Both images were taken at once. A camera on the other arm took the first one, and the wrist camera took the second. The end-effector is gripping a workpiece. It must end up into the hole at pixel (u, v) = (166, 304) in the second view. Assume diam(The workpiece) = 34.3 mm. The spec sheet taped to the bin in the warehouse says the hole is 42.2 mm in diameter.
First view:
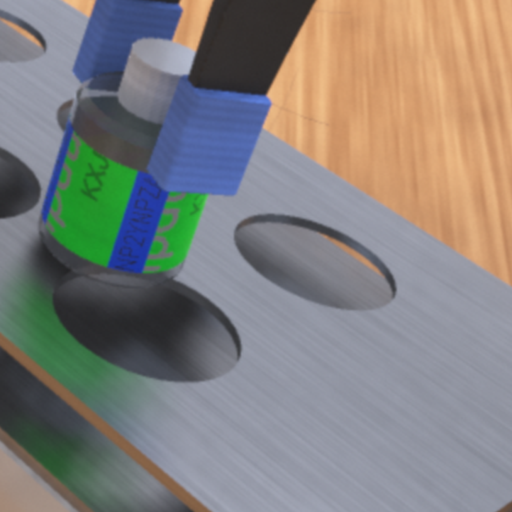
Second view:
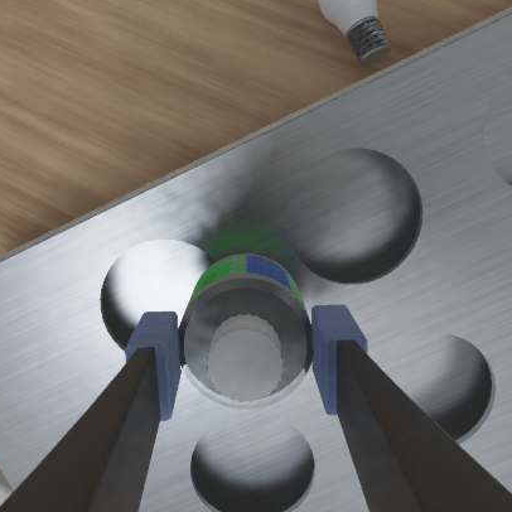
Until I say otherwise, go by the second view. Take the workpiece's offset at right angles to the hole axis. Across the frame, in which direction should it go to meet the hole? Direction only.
left
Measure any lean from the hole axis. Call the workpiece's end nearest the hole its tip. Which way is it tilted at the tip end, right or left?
right
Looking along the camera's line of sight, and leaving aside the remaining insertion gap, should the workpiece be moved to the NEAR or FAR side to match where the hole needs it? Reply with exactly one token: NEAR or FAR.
FAR
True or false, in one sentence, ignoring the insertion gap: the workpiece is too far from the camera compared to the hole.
False, it is not too far from the camera.
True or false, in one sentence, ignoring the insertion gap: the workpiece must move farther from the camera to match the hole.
True, it must move farther from the camera.
